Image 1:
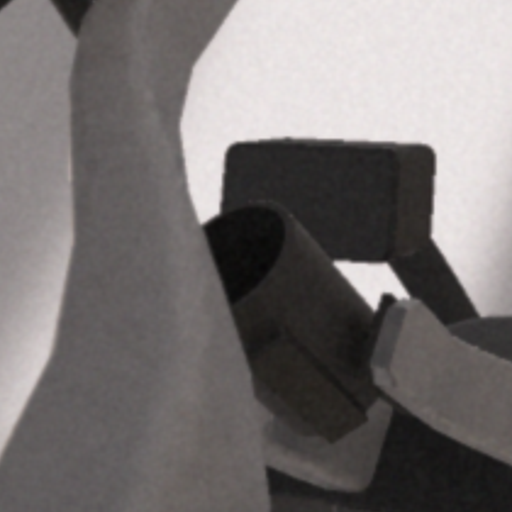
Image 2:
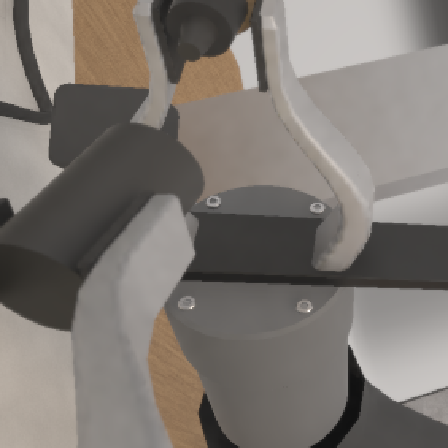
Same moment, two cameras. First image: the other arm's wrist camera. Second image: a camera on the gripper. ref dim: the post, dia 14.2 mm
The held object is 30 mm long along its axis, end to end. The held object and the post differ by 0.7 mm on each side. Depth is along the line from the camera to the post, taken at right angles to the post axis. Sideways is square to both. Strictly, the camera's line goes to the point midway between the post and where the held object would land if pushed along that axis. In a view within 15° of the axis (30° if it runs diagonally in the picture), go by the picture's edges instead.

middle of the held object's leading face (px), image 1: [225, 259]
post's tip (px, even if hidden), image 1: [165, 65]
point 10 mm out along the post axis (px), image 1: [195, 127]
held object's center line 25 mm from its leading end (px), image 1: [322, 357]
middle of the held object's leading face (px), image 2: [154, 165]
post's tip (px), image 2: [189, 52]
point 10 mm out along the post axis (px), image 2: [175, 81]
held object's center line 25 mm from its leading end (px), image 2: [60, 267]
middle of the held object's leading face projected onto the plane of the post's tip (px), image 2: [196, 72]
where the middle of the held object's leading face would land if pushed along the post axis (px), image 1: [141, 95]
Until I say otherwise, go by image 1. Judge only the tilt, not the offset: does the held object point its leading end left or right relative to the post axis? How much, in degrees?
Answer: left, 12°
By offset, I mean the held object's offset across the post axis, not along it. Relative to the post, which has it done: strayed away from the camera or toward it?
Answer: toward
